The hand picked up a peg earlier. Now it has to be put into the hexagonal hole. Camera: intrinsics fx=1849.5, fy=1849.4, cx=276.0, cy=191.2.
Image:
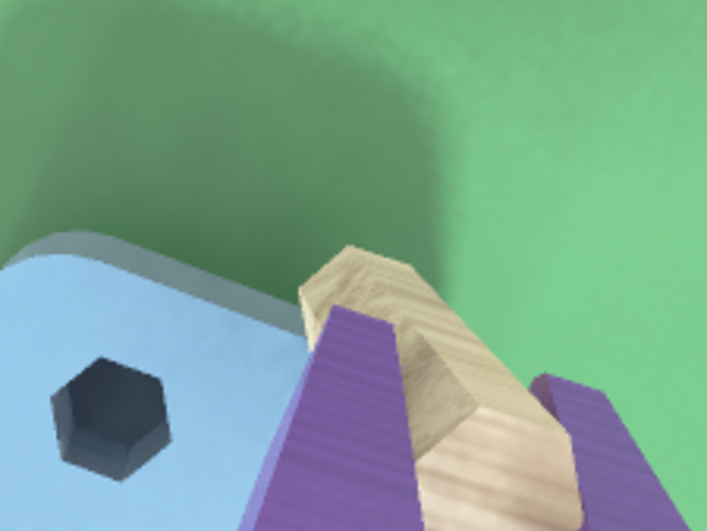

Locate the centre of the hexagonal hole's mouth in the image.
(111,419)

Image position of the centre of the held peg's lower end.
(360,308)

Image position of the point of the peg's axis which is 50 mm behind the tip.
(480,475)

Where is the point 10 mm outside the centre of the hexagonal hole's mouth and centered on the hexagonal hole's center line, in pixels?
(104,441)

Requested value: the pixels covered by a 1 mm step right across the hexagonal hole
10.4

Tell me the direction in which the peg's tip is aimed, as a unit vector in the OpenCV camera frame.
[-0.11, -0.16, 0.98]

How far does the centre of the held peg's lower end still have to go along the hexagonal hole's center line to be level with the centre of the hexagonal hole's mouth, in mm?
Unclear from nearly end-on: probably 0 to 13 mm. A side view would help.

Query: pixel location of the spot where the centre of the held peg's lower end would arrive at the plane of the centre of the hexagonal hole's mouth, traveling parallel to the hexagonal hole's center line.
(354,297)

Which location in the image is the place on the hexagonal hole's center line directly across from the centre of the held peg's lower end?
(105,436)

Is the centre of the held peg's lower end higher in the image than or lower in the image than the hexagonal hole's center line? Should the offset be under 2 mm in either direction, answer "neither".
Higher

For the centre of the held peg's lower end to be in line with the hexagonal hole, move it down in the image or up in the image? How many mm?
Down, 11.8 mm

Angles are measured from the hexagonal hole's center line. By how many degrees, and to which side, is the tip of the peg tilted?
5° to the left

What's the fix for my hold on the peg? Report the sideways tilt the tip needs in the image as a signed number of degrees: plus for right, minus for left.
5°

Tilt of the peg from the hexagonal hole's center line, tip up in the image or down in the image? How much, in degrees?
Up, 5°

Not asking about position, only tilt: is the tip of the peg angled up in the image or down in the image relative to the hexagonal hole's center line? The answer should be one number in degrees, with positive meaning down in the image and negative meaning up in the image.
-5
